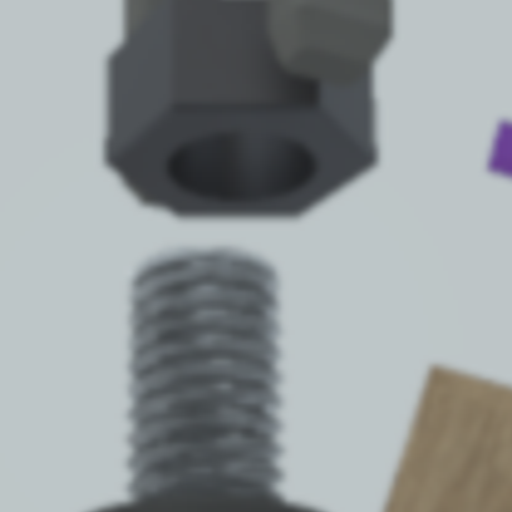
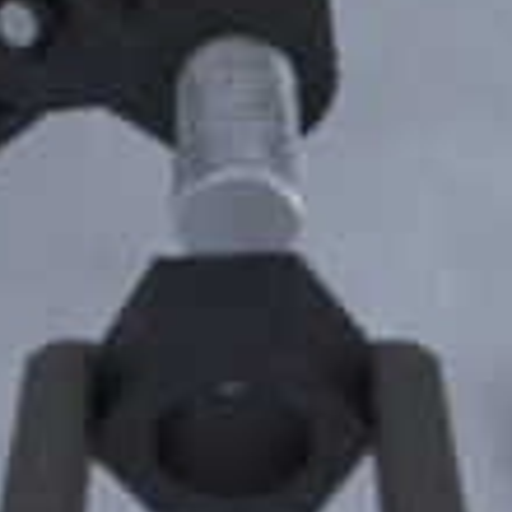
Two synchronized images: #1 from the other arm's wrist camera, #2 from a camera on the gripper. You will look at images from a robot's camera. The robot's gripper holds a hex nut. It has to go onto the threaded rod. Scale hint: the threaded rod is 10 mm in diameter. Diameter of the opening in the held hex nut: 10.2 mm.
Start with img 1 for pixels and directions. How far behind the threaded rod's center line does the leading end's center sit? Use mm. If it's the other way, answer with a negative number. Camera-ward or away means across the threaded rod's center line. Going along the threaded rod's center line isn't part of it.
0.9

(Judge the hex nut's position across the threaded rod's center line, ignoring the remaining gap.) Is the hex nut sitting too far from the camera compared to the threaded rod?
Yes

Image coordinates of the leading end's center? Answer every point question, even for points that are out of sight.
[241, 168]

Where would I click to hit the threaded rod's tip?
[204, 274]

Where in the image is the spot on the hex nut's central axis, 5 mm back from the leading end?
[240, 102]

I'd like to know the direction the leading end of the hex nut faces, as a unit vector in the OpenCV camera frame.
[0.01, 0.94, -0.34]

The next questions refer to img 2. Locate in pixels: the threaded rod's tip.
[237, 224]

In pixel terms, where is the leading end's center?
[232, 337]

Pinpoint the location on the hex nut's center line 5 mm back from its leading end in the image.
[232, 398]

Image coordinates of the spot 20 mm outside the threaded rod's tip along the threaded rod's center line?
[239, 464]

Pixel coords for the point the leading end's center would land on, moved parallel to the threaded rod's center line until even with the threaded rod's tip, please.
[232, 251]

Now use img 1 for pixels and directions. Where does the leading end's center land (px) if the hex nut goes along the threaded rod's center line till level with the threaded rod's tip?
[243, 279]
